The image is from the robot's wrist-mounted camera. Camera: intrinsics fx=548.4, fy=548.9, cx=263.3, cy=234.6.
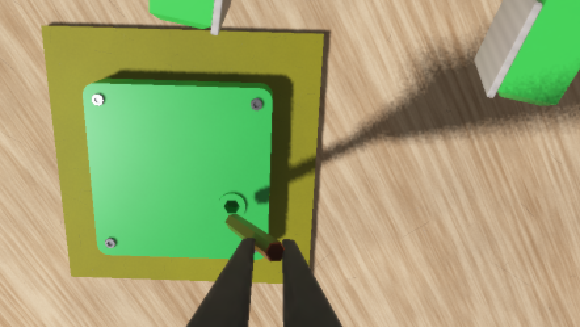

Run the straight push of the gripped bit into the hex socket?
Not yet. Swing the gripped bit's tail end 13.9 degrees to the left and 15.1 degrees away from the viewer, pivoting on its tip. Shift the gripped bit 1.6 mm to the left. Then guide it straight in.

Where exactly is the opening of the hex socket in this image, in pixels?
(231, 206)

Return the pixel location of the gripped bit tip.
(233, 221)

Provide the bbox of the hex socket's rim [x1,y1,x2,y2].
[224, 199, 239, 213]

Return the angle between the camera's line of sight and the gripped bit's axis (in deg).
15.5 degrees

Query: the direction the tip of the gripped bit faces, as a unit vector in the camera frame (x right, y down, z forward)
[-0.27, -0.18, 0.95]

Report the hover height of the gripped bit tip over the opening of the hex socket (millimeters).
14.8 mm

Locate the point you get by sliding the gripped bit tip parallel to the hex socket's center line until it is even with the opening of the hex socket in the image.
(235, 207)
